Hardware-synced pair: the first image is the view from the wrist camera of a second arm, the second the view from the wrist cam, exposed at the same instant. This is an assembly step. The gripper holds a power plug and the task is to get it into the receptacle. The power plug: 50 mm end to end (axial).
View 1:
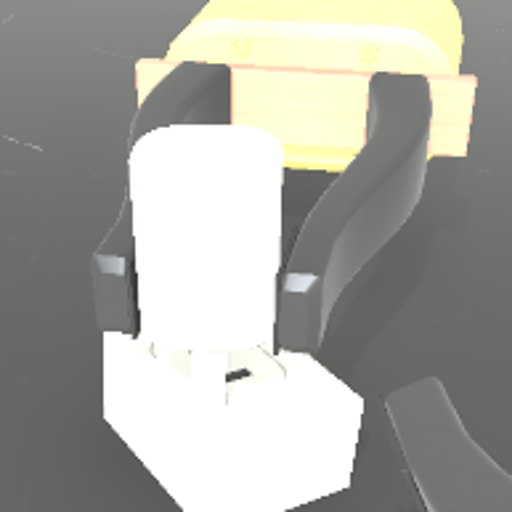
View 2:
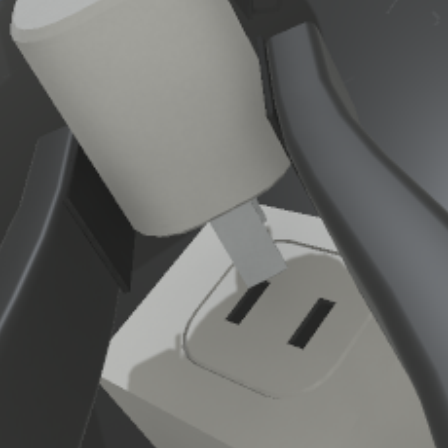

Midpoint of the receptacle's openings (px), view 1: [217, 361]
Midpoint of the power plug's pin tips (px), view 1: [211, 388]
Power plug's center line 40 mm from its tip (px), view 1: [207, 202]
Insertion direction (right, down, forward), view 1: [-0.05, 0.79, 0.61]
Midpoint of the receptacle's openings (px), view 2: [278, 311]
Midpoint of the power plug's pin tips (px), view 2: [258, 251]
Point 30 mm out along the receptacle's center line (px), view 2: [166, 154]
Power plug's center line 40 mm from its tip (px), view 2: [132, 33]
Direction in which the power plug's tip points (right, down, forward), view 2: [0.44, 0.80, 0.41]
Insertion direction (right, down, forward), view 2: [0.50, 0.76, 0.42]
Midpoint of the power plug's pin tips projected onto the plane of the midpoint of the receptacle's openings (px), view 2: [261, 256]
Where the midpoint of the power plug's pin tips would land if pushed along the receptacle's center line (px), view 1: [211, 393]
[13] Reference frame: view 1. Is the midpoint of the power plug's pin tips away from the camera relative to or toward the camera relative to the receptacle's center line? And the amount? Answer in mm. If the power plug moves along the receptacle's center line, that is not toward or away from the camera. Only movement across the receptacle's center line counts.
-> Toward, 12.4 mm
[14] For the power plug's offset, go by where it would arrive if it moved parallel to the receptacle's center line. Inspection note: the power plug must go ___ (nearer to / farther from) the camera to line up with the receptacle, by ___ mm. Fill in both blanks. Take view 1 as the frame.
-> Farther from, 12.4 mm
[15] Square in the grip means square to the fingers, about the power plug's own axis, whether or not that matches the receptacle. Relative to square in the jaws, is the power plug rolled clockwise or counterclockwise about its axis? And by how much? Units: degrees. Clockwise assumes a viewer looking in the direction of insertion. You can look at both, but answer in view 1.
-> Counterclockwise, 10 deg
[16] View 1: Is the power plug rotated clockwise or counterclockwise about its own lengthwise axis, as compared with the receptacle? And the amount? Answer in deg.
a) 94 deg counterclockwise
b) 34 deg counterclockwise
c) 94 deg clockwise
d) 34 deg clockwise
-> d
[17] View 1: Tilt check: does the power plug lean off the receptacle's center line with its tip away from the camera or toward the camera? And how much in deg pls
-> Away, 1 deg
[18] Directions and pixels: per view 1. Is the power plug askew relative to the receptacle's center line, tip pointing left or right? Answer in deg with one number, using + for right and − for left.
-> 4
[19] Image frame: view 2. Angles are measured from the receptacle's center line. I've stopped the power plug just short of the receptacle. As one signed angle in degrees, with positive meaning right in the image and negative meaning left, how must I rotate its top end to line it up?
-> -4°
